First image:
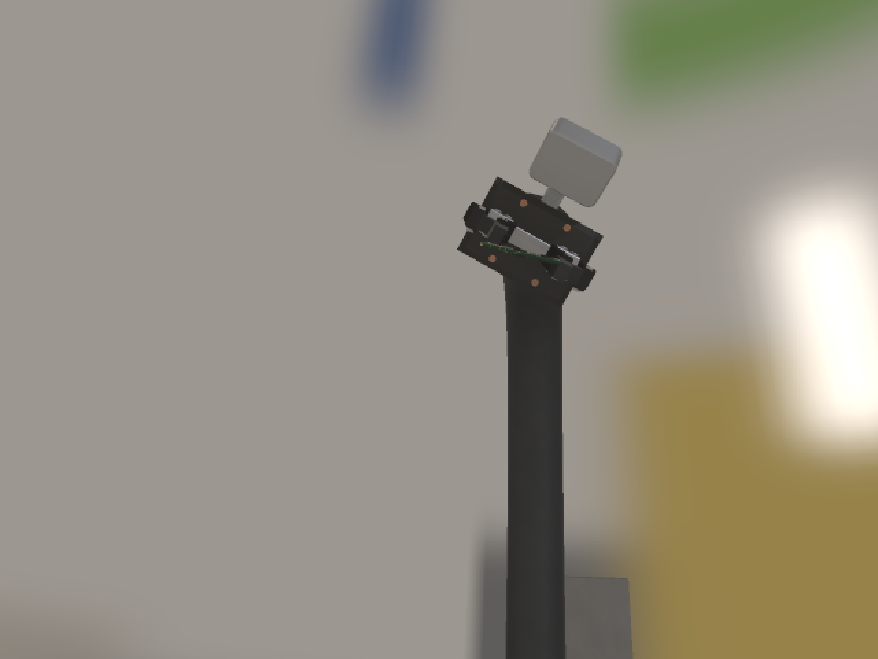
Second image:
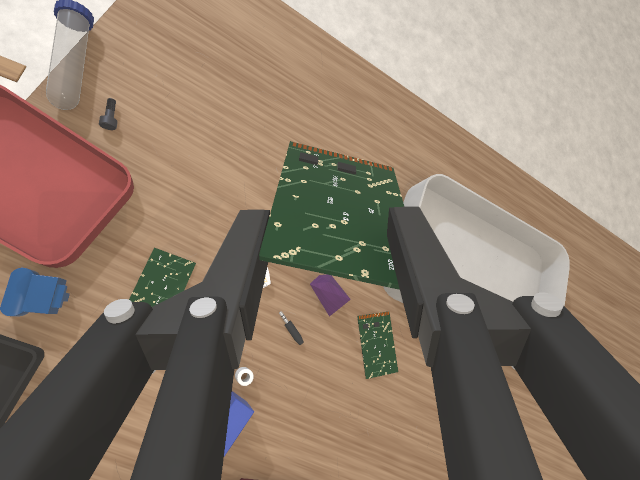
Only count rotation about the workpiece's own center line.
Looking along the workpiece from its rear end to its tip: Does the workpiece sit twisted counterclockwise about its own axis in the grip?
No
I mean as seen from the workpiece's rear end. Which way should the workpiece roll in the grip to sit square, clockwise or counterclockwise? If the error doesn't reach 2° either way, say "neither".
Counterclockwise
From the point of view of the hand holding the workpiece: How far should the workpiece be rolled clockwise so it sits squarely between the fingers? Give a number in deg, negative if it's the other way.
-16
